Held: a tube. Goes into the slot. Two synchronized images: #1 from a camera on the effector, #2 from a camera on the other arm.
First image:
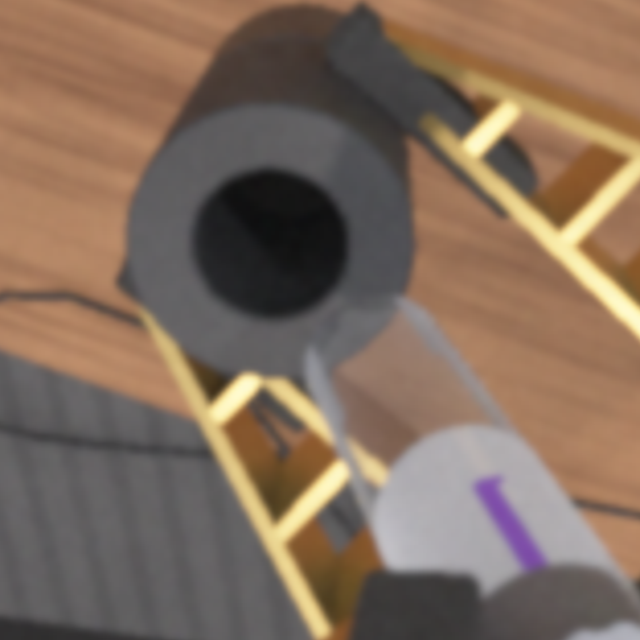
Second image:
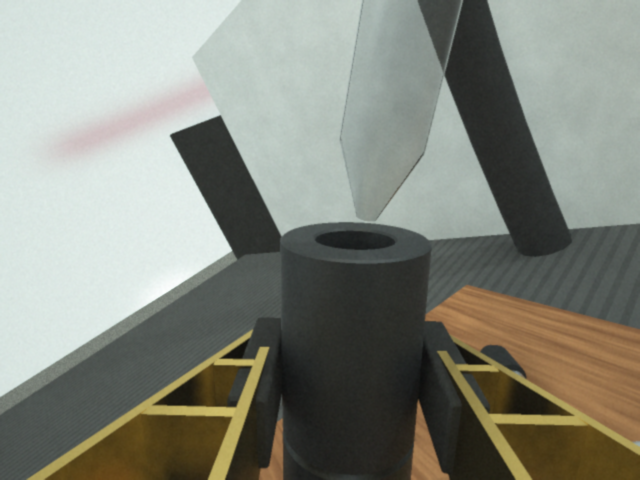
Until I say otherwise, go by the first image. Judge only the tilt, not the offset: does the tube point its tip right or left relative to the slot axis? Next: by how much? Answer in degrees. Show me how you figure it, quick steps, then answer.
Tip at (354, 324)
50 mm back along its center line: (481, 541)
If it were straight, that would be at (342, 558)
The difference has a component of 135.8 px right
At about 14.49 px/mm, that's 135.8 / 14.49 = 9.4 mm
Its tail end leans asin(9.4 / 50) = 11° that way, so its tip points left
Final answer: 11° left
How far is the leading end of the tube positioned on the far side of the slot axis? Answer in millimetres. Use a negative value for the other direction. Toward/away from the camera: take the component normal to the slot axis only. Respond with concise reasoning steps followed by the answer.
The first image: tip at (354, 324), slot at (271, 245)
The second image: tip at (366, 217), slot at (354, 237)
Let g be the gap along the axis, d the offset away from the first image's camera, and s the offset to the right in the first image
s ≈ 9.0 mm
In the first image it looks 5.7 mm out along the axis: 0.28 g + 0.96 d - 0.09 s = 5.7
In the second image it looks 3.3 mm out along the axis: 0.97 g - 0.16 d - 0.2 s = 3.3
Solving: g = 6.1 mm, d = 5.0 mm
Final answer: 5.0
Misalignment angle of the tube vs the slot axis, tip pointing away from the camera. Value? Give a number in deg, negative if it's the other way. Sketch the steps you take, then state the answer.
Tip at (354, 324)
50 mm back along its center line: (481, 541)
If it were straight, that would be at (342, 558)
The difference has a component of 25.8 px towards the camera
At about 13.38 px/mm, that's 25.8 / 13.38 = 1.9 mm
Its tail end leans asin(1.9 / 50) = 2° that way, so its tip points away from the camera
Final answer: 2
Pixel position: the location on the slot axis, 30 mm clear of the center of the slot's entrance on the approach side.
(248, 345)
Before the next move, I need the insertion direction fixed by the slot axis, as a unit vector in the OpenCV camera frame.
[-0.11, -0.27, 0.96]
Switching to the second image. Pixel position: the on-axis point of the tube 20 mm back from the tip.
(393, 88)
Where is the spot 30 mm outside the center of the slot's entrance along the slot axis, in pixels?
(361, 69)
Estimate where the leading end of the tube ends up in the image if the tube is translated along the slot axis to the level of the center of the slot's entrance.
(364, 253)
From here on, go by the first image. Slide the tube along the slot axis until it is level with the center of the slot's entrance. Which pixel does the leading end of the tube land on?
(355, 305)
